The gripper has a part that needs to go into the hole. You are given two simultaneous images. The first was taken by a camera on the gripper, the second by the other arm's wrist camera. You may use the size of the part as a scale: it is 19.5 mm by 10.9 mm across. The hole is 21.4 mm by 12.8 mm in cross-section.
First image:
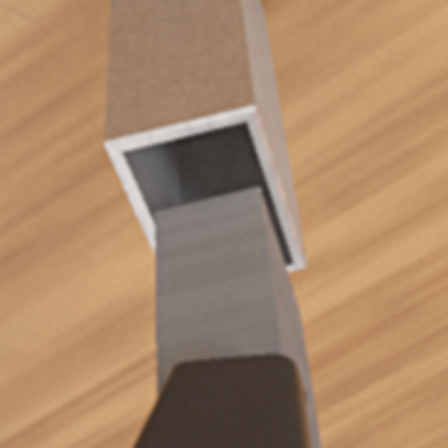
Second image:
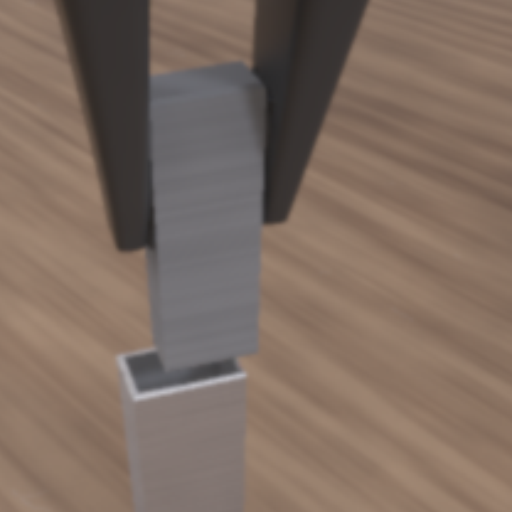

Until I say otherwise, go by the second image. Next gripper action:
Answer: Move the part 0.52 cm left and 0.17 cm towards the camera. Then slide it straight in.
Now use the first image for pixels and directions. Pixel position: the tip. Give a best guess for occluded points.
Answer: [231, 259]
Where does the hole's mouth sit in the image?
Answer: [213, 211]
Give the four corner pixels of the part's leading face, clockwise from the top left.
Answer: [163, 210], [253, 188], [291, 302], [210, 323]
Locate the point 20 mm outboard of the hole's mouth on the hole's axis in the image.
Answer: [225, 357]
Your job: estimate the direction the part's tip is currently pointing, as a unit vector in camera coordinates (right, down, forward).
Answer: [-0.21, -0.62, 0.76]
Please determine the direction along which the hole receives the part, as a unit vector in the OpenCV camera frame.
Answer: [-0.21, -0.62, 0.76]
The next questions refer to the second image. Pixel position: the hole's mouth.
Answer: [180, 364]
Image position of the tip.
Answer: [204, 350]
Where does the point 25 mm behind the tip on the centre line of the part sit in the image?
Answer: [201, 238]
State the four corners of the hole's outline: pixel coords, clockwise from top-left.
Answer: [123, 357], [220, 336], [238, 371], [137, 393]
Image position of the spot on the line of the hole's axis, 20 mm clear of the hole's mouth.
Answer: [175, 278]
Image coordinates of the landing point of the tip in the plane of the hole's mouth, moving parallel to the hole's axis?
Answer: [204, 358]
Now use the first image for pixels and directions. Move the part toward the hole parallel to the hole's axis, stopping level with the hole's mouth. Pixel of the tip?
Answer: [229, 246]
